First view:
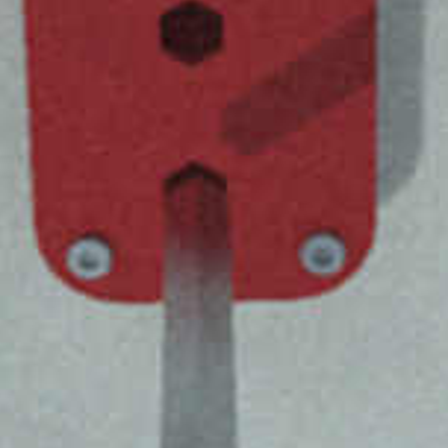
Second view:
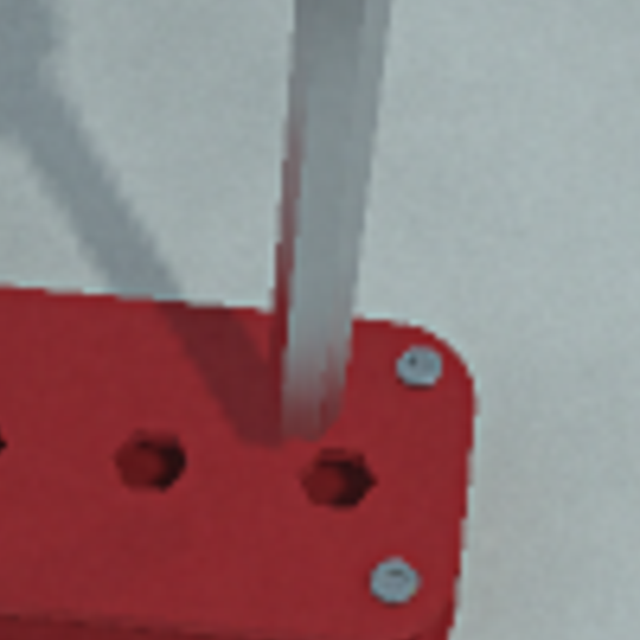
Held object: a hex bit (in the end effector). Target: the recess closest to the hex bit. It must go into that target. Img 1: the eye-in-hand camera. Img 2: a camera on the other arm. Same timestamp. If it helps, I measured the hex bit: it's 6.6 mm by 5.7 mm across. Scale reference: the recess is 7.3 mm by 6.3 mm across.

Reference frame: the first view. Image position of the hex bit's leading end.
[197, 206]

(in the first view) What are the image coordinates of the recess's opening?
[195, 194]

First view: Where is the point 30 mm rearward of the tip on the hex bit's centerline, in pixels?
[198, 399]

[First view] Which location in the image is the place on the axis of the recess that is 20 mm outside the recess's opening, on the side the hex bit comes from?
[194, 292]

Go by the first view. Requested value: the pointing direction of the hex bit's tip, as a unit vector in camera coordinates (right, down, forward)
[0.01, -0.29, 0.96]

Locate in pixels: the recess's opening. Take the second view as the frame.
[336, 478]

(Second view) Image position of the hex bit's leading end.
[302, 414]

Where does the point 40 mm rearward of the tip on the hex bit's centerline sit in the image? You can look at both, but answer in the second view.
[333, 103]

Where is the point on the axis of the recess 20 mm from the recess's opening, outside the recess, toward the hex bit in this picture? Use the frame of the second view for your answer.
[336, 346]

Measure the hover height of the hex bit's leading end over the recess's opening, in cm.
0.92 cm

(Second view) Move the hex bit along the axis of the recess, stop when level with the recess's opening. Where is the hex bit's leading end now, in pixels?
[303, 472]

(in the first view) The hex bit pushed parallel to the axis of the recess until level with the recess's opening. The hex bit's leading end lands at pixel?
[197, 165]

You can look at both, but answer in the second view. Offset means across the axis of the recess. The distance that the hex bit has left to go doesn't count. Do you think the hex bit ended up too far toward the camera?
No

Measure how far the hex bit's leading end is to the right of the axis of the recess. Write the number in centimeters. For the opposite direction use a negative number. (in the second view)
-0.29

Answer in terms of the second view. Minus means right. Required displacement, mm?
-2.9 mm

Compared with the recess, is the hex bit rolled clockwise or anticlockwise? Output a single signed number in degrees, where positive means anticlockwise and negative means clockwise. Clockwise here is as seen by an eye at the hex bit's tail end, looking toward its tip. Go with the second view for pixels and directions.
-1

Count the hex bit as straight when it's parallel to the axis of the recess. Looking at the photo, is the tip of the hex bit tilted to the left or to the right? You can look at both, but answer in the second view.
To the left.

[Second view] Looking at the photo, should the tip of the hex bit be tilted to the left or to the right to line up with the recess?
To the right.
